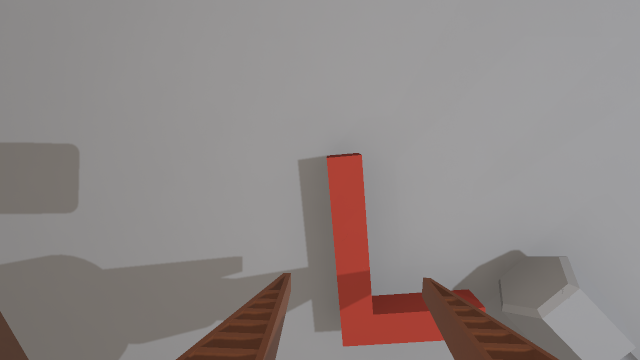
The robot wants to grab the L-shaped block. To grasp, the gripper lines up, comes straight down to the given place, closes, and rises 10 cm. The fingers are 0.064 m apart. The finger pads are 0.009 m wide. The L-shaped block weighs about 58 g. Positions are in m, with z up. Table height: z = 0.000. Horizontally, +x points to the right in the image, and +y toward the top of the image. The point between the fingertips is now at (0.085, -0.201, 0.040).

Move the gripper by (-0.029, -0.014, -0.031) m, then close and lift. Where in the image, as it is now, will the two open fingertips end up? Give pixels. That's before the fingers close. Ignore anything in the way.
(249, 279) and (356, 283)

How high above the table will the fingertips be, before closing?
0.009 m

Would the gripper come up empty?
Yes.

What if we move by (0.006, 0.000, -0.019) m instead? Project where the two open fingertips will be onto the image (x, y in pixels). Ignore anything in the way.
(306, 265) and (423, 269)
